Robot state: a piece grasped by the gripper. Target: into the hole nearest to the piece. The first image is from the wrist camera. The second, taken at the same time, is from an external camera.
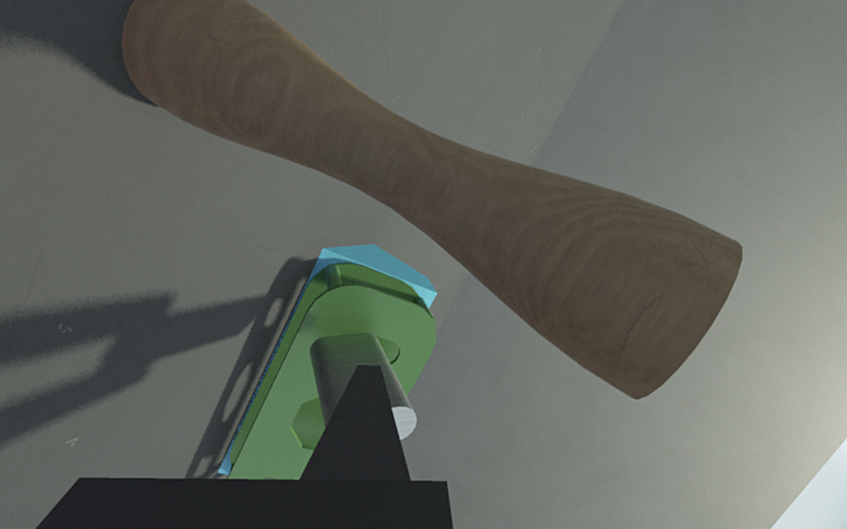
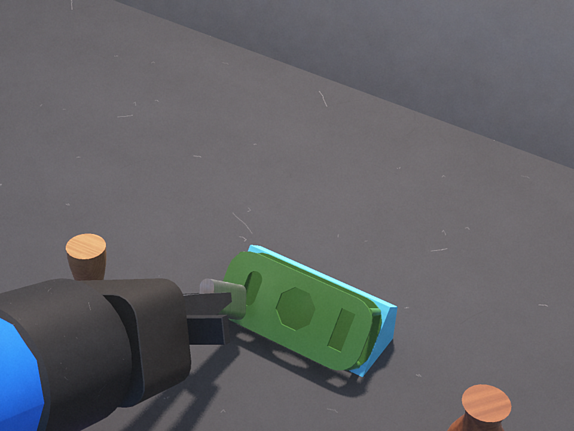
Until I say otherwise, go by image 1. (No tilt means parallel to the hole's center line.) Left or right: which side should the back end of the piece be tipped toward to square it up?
Left
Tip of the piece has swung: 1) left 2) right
1
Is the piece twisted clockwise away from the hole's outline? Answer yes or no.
No
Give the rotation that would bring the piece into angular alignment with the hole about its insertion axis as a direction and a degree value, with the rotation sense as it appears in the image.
clockwise 24 deg
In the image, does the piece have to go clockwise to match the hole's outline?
Yes.
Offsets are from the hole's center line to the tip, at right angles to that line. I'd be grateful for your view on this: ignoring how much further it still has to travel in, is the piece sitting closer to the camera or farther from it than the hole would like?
closer
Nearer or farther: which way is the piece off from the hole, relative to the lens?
Nearer
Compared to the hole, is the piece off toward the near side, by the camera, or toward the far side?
Toward the near side, 6.7 mm.
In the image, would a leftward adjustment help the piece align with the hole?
No
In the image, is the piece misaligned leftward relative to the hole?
Yes
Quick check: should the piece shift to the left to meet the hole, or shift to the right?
It should shift to the right.
